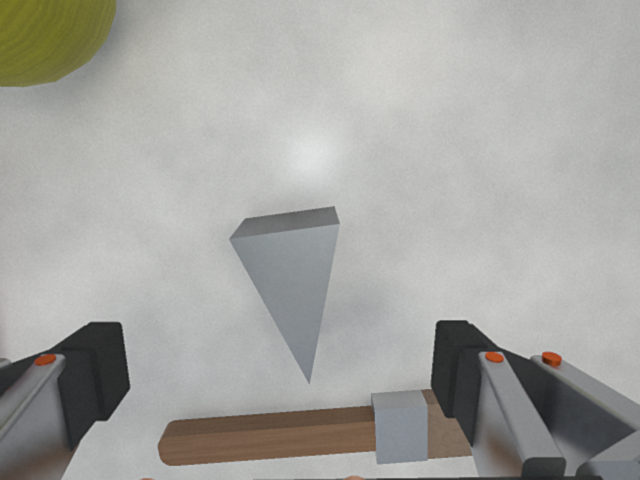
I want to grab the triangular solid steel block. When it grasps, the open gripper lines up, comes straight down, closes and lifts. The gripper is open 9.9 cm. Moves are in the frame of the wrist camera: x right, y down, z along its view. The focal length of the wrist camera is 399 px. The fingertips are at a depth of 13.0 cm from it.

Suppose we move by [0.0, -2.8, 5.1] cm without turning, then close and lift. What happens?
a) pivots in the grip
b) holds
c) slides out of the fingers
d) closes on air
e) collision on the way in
b

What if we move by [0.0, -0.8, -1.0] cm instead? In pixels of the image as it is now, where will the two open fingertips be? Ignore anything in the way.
[110, 340] and [441, 339]

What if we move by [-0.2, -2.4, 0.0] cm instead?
[120, 280] and [425, 280]

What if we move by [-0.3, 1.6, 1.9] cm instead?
[142, 384] and [409, 382]

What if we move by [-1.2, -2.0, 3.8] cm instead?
[142, 281] and [378, 280]

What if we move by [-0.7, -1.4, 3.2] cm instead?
[147, 298] and [392, 297]

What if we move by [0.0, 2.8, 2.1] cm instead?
[154, 413] and [416, 411]

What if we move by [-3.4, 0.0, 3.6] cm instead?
[86, 331] and [326, 329]
